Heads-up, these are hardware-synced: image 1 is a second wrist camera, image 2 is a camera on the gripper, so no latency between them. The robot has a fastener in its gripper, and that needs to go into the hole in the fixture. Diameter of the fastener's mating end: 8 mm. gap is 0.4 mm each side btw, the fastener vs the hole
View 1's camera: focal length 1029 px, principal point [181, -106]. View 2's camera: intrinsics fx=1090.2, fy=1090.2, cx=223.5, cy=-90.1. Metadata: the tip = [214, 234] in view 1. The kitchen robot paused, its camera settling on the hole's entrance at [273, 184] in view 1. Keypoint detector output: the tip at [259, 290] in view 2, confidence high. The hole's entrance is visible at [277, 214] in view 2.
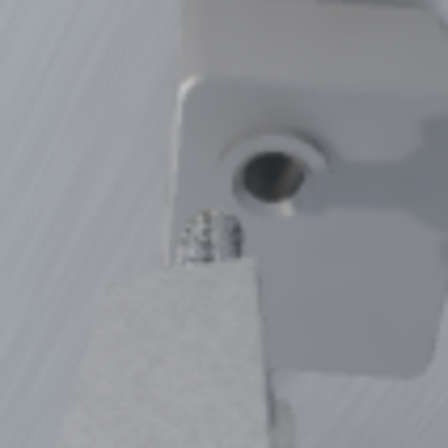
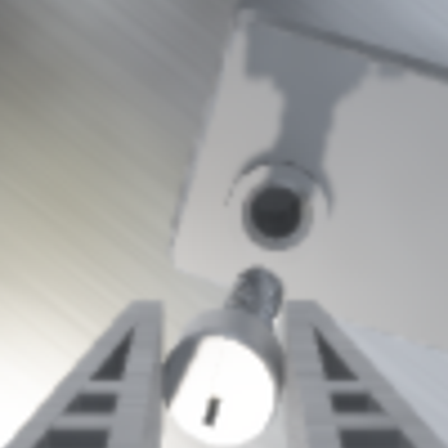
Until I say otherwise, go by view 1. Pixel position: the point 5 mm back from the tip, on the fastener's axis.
[210, 254]
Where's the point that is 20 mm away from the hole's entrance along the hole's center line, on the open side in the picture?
[282, 285]
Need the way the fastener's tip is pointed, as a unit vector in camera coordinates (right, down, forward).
[0.14, -0.19, 0.97]
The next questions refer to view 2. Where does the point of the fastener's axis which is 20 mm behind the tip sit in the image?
[234, 351]
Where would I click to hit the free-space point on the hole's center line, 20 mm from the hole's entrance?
[283, 253]
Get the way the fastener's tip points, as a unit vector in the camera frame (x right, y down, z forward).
[0.20, -0.07, 0.98]
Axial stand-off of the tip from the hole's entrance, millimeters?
12.6 mm
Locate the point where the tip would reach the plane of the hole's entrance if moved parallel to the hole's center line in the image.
[257, 263]
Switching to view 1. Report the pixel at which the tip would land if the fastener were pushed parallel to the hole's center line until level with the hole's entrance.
[214, 174]
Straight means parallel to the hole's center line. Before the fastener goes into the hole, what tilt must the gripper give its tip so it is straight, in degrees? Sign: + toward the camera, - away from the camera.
+11°
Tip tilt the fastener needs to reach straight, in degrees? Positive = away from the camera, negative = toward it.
-11°
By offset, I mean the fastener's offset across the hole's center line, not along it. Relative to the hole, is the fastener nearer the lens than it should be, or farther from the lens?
Nearer
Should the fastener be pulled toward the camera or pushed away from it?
pushed
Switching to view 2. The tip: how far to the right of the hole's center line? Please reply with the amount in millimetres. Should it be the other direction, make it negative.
-4.3
